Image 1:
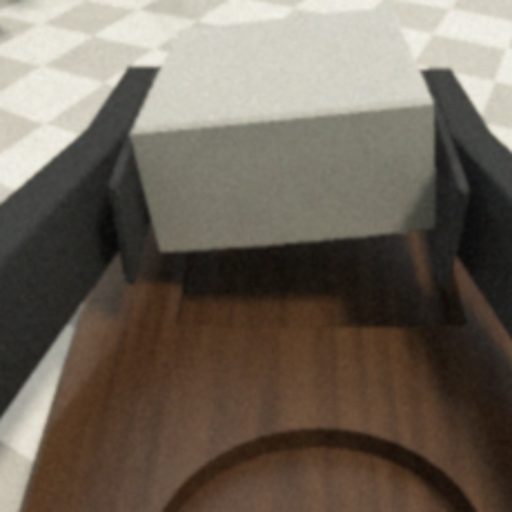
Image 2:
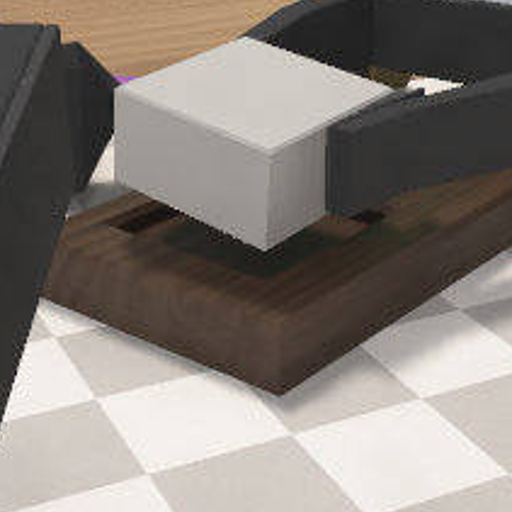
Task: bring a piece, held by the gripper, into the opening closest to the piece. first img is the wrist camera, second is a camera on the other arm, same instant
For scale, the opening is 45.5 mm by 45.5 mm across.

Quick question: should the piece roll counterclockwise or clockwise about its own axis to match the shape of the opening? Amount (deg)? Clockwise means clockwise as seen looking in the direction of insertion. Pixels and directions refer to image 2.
0 degrees
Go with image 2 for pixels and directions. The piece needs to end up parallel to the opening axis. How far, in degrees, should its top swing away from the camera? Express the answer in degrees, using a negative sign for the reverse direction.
+8
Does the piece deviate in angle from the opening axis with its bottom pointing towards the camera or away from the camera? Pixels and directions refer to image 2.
Away
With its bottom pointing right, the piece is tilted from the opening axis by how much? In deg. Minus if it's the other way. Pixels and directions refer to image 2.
-3
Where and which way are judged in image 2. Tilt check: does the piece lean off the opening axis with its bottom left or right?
Left
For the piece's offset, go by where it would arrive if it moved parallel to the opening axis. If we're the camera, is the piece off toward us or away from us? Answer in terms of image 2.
toward us
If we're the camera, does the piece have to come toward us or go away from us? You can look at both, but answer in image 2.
away from us
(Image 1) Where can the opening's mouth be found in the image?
(313, 229)
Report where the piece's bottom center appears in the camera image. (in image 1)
(296, 173)
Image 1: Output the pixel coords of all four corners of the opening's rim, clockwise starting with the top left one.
(204, 159), (417, 161), (456, 318), (174, 317)
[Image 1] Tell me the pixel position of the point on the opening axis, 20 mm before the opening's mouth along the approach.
(317, 139)
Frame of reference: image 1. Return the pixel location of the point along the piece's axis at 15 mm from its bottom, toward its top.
(287, 98)
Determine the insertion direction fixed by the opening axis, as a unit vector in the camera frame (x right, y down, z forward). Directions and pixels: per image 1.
[0.01, 0.88, 0.47]
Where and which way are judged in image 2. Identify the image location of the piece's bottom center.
(252, 181)
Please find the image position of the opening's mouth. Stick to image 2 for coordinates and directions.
(252, 215)
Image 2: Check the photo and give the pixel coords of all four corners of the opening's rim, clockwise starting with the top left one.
(109, 221), (241, 167), (391, 209), (266, 275)
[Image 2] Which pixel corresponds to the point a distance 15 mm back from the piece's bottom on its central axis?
(255, 119)
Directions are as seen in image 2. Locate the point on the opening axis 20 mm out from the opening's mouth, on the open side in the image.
(251, 131)
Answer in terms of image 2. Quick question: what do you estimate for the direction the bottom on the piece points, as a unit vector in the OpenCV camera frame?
[-0.05, 0.92, 0.39]
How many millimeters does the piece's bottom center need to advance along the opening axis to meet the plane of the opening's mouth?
10.1 mm
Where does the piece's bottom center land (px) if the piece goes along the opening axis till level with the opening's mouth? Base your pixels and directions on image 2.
(252, 224)
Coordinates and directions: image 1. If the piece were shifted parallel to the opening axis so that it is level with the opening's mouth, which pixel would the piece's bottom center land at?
(295, 216)
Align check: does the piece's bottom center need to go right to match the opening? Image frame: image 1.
Yes
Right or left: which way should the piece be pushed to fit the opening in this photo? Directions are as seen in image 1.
It should be pushed to the right.
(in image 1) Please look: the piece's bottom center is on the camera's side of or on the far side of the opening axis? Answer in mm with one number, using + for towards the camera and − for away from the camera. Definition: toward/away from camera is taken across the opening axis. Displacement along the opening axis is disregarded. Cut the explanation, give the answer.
-3.8
